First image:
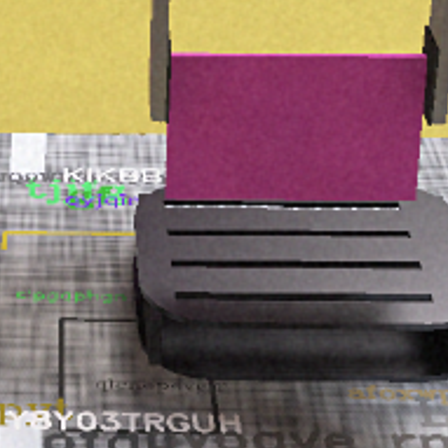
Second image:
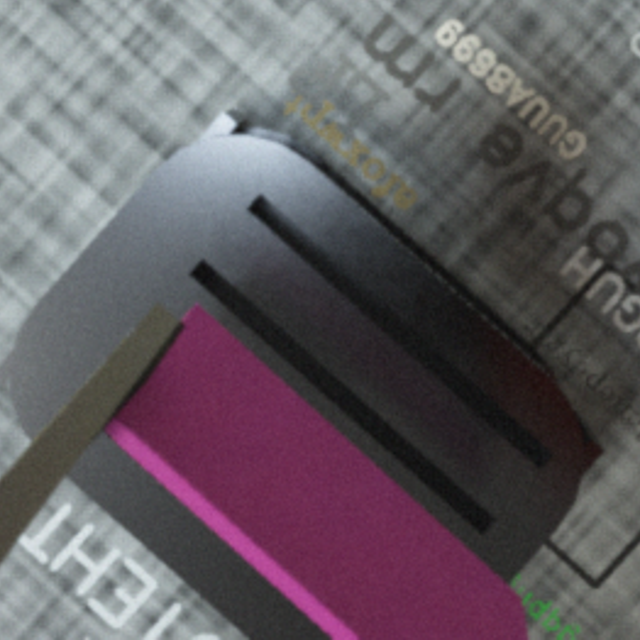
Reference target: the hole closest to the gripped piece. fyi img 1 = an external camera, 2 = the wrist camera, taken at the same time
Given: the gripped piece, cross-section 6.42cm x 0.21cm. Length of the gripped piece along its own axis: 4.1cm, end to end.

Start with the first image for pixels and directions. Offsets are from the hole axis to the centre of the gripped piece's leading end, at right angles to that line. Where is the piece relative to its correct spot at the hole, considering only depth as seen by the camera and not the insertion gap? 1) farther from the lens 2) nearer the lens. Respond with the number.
2
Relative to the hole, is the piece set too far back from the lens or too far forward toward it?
Too far forward toward the lens, 1 mm.
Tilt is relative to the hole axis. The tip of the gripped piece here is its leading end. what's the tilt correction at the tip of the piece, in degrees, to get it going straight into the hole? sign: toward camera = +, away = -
-4°
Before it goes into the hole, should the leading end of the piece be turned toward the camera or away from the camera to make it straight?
away
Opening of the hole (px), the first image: [295, 264]
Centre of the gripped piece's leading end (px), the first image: [289, 198]
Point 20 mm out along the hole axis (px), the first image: [300, 200]
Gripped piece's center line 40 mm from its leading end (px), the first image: [297, 57]
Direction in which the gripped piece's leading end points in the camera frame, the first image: [0.01, 0.94, 0.34]
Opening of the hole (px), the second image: [342, 396]
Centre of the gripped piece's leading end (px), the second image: [354, 455]
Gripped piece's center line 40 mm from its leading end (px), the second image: [331, 619]
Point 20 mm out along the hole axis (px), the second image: [338, 442]
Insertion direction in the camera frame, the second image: [0.00, 0.00, 1.00]
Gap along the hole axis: 21 mm
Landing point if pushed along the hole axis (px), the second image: [357, 406]
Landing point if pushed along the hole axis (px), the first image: [285, 265]
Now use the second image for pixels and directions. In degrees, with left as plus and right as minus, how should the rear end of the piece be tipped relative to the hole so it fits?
-2°
